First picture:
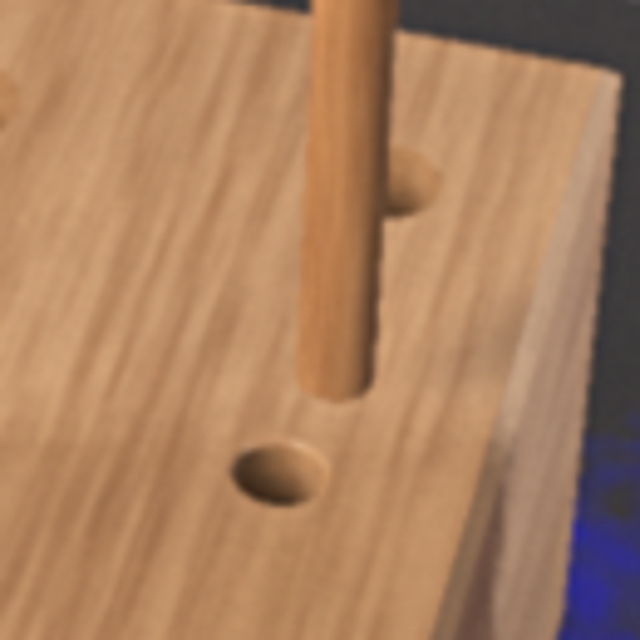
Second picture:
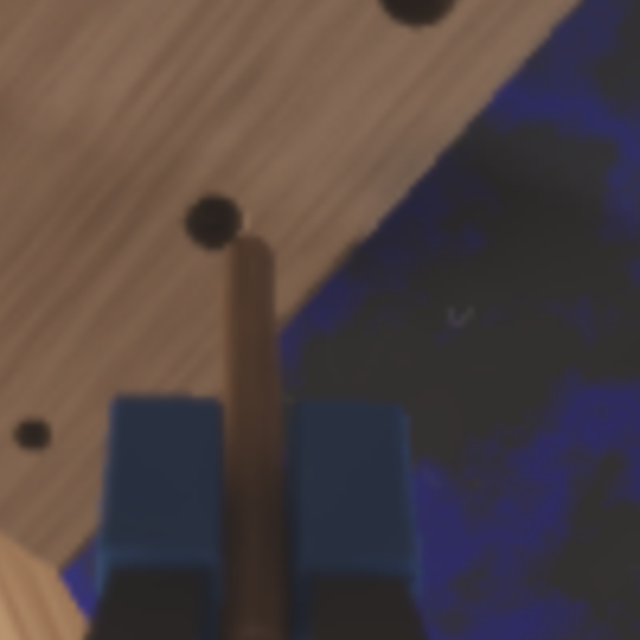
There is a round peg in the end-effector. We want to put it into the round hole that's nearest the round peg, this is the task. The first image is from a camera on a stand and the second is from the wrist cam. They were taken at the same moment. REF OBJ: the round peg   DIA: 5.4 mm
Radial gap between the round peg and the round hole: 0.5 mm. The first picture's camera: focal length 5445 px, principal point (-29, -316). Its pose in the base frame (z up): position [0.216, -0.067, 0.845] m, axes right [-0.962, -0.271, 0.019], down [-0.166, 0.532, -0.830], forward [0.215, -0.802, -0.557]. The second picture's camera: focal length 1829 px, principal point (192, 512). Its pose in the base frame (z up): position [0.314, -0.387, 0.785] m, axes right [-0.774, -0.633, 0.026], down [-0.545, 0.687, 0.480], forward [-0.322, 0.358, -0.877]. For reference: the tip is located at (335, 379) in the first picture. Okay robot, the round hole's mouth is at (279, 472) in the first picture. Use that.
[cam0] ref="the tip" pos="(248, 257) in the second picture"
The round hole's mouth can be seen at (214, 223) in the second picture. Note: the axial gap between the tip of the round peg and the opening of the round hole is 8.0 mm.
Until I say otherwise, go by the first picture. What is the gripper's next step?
Tilt the round peg's rear end 4° farther from the camera, pivoting on its tip. Move the round peg 3.3 mm left and 0.8 mm closer to the camera. Then push it straight in.
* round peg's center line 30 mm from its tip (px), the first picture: (353, 41)
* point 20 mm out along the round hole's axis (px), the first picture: (295, 243)
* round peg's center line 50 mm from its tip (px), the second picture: (252, 507)
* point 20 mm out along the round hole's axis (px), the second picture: (222, 292)
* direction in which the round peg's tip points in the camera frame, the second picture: [0.02, -0.52, 0.85]
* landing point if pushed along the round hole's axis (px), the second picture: (244, 230)
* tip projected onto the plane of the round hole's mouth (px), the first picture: (328, 468)
